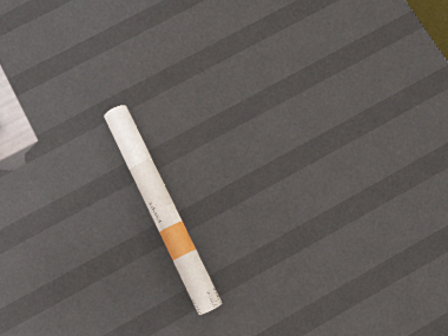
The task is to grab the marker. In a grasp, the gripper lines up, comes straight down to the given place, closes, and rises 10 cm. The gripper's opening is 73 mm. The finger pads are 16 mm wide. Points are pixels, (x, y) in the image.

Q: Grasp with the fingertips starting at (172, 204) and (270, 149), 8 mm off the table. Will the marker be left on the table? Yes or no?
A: Yes
